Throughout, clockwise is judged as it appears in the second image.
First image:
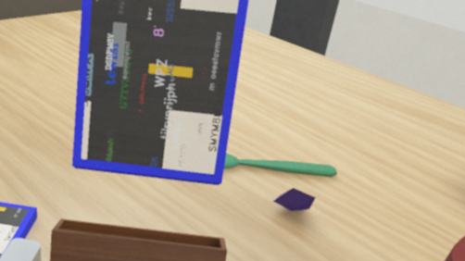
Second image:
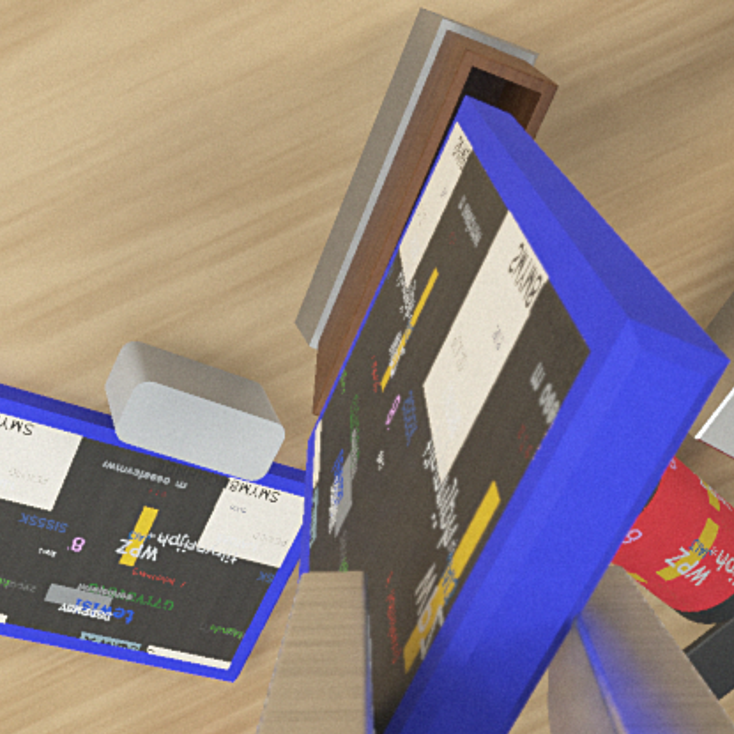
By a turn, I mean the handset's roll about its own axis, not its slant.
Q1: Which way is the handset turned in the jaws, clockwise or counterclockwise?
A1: Clockwise
